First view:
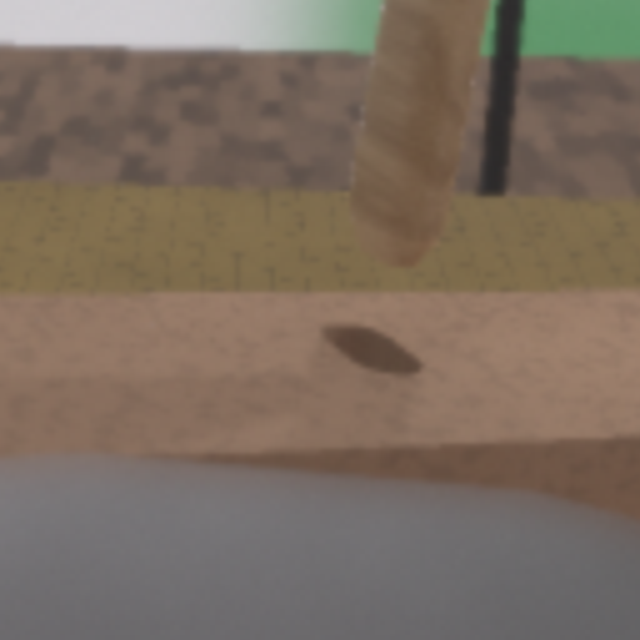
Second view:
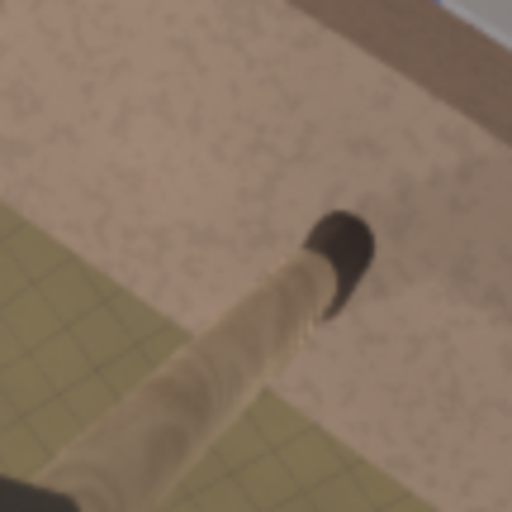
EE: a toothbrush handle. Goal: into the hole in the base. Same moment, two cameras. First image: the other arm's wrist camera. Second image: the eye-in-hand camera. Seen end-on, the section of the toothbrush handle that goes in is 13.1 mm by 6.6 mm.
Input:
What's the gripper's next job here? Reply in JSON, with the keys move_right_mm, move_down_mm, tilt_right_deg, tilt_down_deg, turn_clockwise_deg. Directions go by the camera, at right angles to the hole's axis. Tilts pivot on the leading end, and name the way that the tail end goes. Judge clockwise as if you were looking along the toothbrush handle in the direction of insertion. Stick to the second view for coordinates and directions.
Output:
{"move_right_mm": 0.0, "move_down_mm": 0.0, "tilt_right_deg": 0, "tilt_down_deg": 0, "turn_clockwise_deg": 0}
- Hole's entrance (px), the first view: (370, 348)
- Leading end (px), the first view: (387, 255)
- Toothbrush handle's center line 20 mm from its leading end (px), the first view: (424, 59)
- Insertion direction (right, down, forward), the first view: [-0.11, 0.93, 0.35]
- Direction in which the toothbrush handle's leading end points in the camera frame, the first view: [-0.11, 0.93, 0.35]
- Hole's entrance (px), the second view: (328, 267)
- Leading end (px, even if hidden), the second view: (302, 293)
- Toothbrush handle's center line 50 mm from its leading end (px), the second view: (106, 486)
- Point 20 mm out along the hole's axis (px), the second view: (273, 322)
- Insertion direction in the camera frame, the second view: [0.51, -0.30, 0.81]
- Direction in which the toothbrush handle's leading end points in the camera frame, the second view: [0.51, -0.30, 0.81]
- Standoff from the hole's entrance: 10 mm
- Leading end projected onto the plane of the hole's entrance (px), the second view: (328, 267)
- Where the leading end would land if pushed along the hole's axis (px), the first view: (370, 348)
